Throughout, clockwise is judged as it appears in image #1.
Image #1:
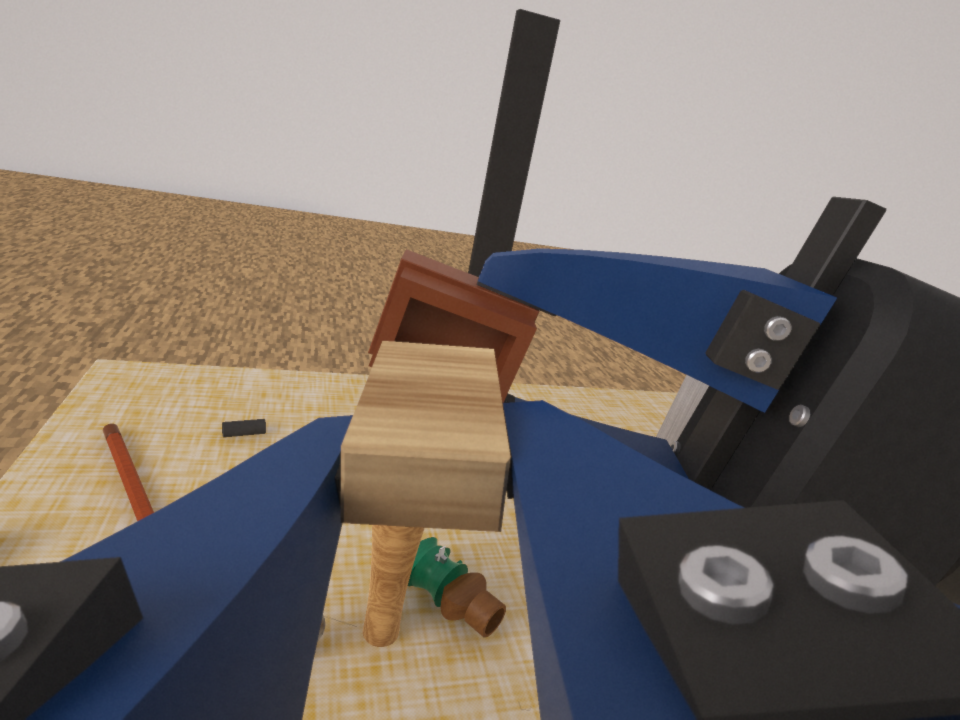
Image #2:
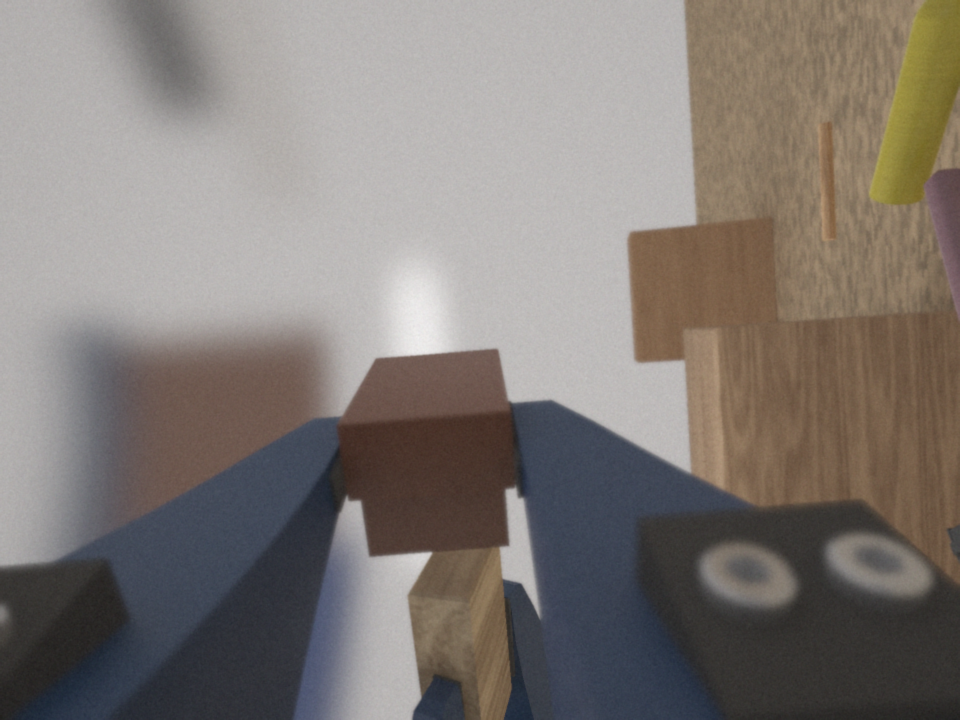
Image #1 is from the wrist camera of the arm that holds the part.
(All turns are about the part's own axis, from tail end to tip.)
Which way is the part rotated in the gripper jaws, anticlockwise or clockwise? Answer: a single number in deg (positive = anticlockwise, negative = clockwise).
-9
